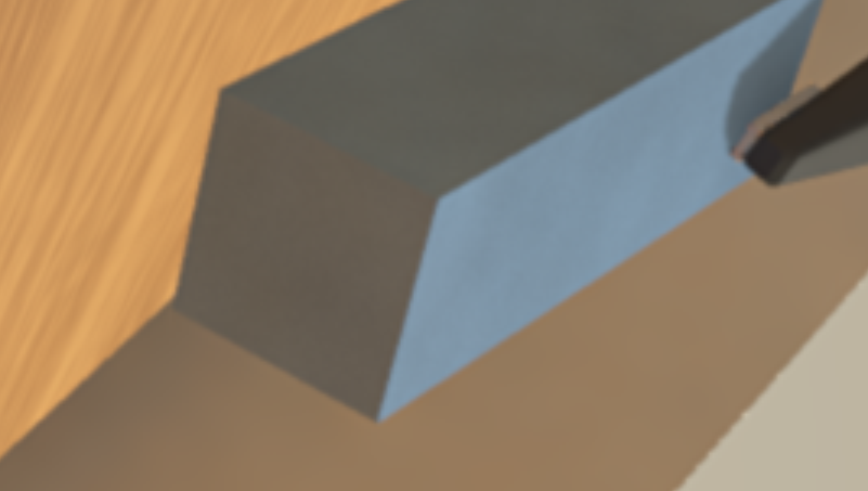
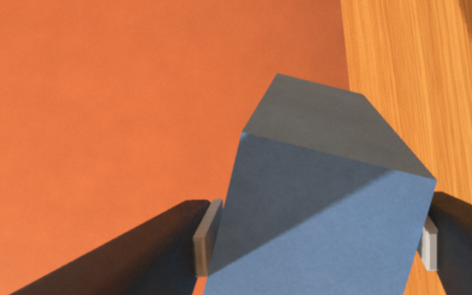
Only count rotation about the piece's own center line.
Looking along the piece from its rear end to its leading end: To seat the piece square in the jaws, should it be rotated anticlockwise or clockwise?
anticlockwise

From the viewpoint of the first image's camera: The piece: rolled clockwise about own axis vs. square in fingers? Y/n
no

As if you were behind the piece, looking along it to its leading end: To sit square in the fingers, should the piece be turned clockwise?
no

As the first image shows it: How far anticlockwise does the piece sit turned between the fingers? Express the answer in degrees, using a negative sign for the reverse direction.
17
